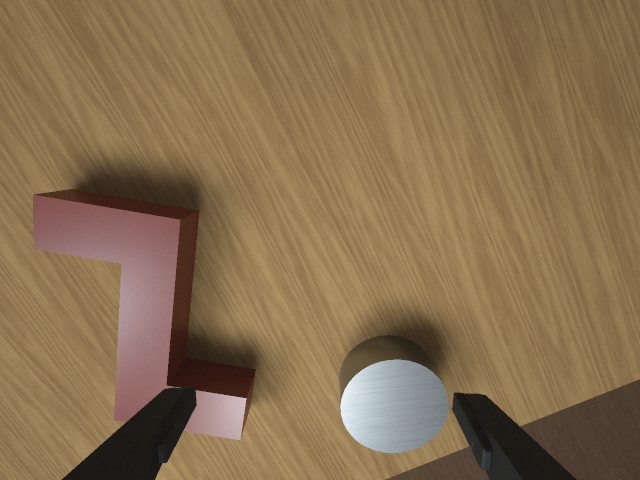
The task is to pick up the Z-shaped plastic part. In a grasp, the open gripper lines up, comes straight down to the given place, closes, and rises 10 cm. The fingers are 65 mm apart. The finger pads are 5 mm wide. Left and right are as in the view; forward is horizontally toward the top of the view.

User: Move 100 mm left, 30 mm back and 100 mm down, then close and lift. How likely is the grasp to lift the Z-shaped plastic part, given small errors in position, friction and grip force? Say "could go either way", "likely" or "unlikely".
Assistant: could go either way

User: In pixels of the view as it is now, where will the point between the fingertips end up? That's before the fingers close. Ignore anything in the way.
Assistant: (139, 324)

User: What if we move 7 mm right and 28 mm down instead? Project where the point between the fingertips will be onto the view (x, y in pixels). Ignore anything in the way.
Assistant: (347, 342)

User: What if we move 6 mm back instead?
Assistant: (323, 416)

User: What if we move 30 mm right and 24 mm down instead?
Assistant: (418, 350)

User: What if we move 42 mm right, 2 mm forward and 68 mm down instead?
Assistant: (423, 291)
